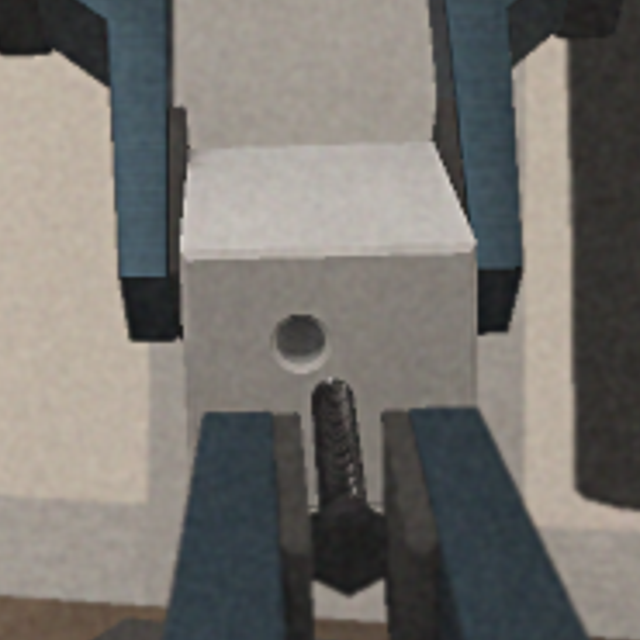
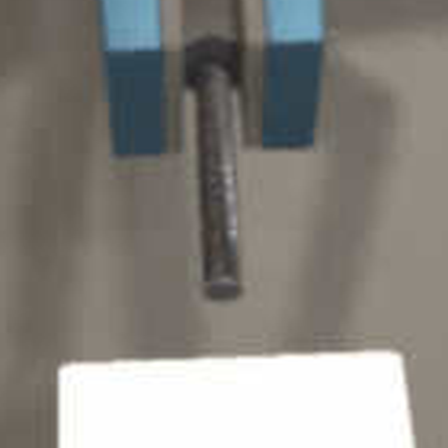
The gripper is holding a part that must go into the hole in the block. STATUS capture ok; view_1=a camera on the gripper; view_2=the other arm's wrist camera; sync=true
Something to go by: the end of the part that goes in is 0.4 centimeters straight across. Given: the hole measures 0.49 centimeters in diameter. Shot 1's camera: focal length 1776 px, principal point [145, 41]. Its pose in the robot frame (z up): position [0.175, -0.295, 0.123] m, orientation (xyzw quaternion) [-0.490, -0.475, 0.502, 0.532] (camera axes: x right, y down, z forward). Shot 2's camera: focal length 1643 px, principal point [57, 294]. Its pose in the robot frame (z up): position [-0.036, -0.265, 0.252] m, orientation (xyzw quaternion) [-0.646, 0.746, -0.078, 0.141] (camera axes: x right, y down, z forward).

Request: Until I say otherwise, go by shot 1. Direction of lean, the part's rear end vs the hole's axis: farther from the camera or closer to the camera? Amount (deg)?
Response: Farther, 0.1°
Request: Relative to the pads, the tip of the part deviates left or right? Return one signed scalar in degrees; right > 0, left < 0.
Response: 0.9
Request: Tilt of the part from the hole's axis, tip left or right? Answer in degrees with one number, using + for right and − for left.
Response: 0.9
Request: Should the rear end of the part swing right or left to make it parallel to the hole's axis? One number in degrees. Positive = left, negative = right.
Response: -0.9
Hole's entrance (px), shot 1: [300, 343]
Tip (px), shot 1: [332, 397]
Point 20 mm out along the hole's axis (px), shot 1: [309, 427]
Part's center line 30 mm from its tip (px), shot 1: [347, 556]
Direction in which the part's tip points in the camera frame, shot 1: [0.06, -0.20, 0.98]
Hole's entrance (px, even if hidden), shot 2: [257, 408]
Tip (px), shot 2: [223, 292]
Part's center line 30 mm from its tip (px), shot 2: [210, 55]
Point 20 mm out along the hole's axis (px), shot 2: [243, 229]
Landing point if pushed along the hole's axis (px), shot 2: [231, 410]
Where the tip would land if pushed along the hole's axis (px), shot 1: [325, 345]
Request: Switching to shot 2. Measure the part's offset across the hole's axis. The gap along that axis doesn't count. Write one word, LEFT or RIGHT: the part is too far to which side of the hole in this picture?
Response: LEFT
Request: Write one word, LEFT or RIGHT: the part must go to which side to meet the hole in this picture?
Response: RIGHT
